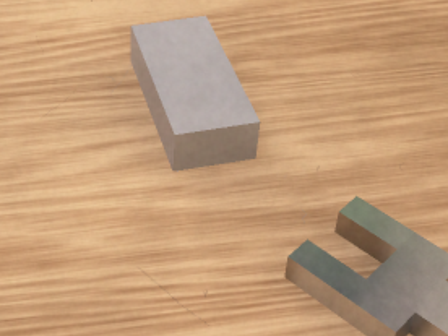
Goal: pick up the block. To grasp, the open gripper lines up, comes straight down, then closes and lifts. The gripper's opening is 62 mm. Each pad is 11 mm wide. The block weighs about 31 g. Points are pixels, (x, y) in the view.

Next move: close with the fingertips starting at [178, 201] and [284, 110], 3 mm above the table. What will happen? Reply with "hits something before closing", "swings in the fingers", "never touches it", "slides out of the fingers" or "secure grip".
slides out of the fingers
